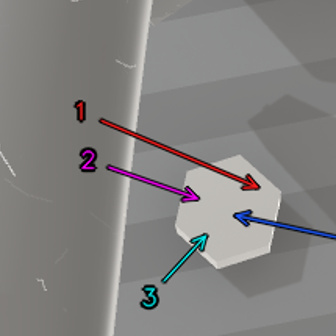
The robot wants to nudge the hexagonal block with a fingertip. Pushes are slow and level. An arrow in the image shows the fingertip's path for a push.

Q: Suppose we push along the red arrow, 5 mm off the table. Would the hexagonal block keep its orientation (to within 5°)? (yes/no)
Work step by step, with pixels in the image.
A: The push goes from (101, 120) to (257, 187).
In the image, it goes mostly right.
The center of mass is at (228, 212).
The push's line passes above the center of mass.
Pushing right, above the center of mass, turns it clockwise.
Answer: no
